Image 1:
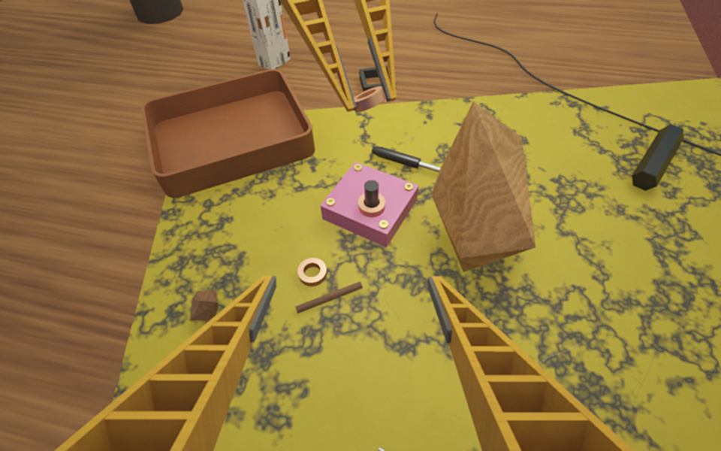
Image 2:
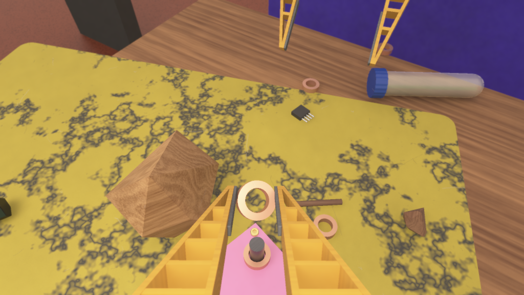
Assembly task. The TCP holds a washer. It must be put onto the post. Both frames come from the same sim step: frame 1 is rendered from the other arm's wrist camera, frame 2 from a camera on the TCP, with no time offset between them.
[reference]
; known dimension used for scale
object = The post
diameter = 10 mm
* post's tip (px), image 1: (371, 185)
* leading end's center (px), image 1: (370, 104)
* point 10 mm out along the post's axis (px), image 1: (371, 174)
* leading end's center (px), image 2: (254, 200)
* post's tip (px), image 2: (256, 244)
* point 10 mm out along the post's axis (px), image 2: (256, 237)
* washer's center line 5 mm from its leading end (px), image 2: (256, 200)
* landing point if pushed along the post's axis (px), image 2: (255, 248)
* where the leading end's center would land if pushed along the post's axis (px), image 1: (371, 181)
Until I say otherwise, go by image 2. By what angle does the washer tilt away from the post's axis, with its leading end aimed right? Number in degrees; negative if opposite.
-12.9
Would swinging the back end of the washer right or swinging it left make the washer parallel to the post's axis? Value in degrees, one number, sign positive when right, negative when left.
-12.9
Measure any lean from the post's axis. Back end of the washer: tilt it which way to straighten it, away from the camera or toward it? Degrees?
Away from the camera, 29.5°
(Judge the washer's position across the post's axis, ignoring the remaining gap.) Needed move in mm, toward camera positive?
-2.9 mm
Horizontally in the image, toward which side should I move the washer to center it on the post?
The right.
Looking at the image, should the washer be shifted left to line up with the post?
No
